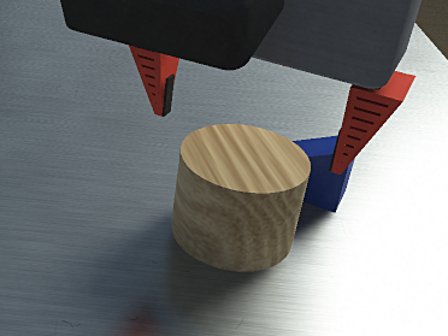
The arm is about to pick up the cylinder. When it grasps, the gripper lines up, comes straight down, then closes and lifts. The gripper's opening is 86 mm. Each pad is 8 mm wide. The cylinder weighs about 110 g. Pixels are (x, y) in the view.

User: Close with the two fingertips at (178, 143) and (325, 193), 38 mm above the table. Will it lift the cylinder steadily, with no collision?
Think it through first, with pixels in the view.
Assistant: Way in: clear.
The fingers overlap it by 13 mm from their tips.
Width at the pads: 66 mm
Once gripped, the pads press on it about 10° from head-on.
Weight: about 110 g
Center of mass: (237, 194), 10 mm horizontally from the middle of where it's gripped
The pads can hold that.
Answer: Yes
